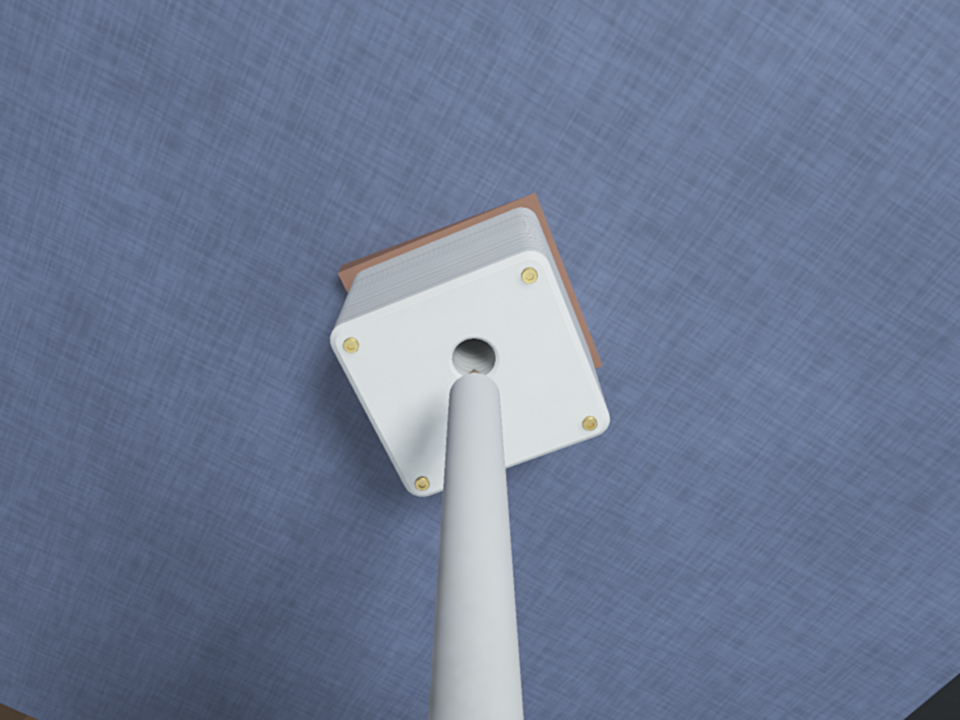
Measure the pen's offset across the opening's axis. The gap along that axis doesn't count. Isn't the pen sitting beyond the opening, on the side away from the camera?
No

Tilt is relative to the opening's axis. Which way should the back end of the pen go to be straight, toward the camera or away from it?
Away from the camera, by 2°.

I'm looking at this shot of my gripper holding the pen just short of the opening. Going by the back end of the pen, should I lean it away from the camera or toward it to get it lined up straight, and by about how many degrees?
Away from the camera, 2°

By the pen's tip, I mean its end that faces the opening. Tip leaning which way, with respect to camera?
Away from the camera.
